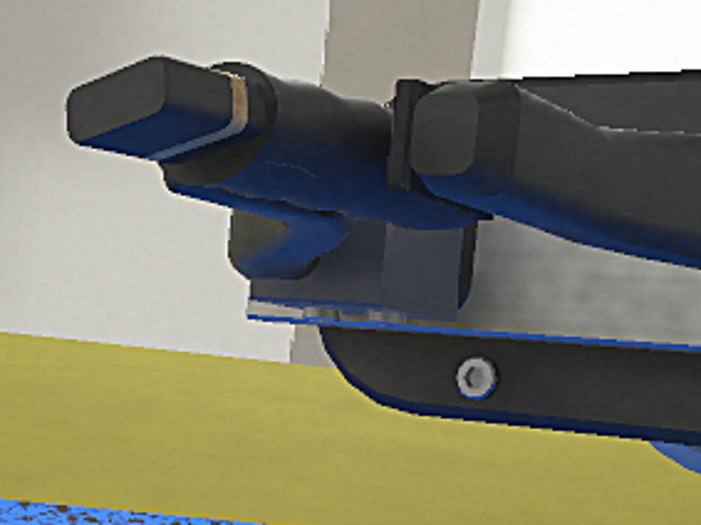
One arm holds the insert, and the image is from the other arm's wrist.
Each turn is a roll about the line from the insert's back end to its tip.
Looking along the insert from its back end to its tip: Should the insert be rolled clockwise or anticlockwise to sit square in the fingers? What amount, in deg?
anticlockwise, 12°

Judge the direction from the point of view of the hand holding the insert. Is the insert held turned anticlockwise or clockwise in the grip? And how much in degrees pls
clockwise, 12°
